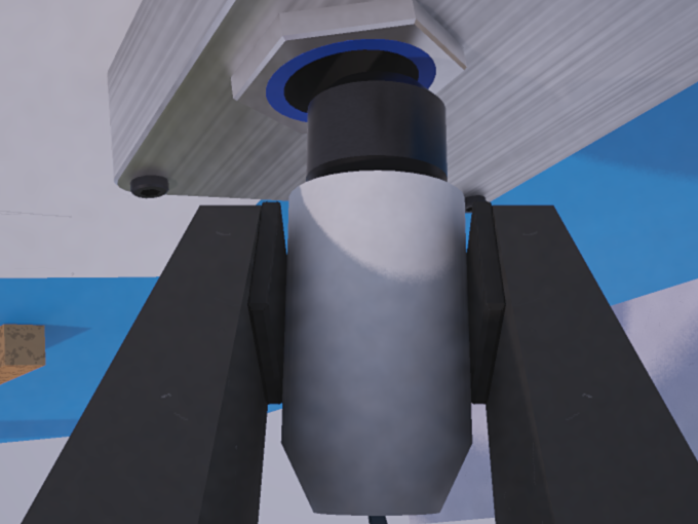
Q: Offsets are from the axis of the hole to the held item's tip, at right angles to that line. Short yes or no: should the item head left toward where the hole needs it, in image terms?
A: Yes

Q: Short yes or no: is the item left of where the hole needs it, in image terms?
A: No

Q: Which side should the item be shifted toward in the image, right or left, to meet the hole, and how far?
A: Left, 2.9 mm

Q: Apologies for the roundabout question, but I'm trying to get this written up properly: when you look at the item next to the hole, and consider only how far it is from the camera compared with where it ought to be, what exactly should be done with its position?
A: Move it farther from the camera

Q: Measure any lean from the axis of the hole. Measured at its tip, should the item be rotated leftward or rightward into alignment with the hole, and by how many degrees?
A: Leftward, 9°
